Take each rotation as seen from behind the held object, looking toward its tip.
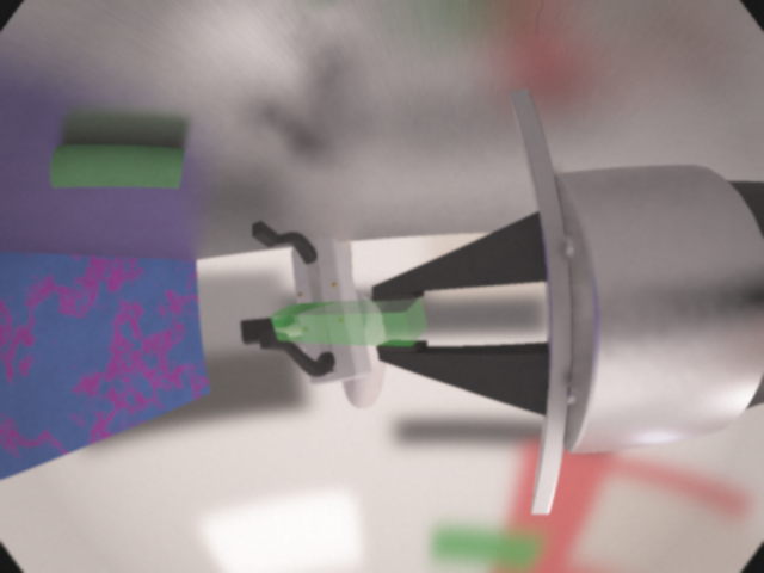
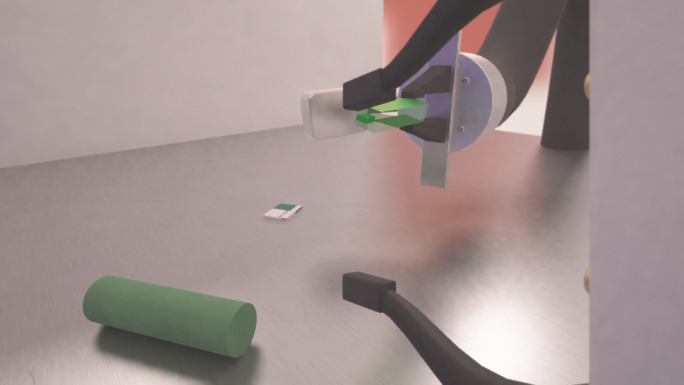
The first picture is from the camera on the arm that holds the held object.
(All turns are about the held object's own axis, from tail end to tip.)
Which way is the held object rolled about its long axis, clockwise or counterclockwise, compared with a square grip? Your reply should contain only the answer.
Counterclockwise
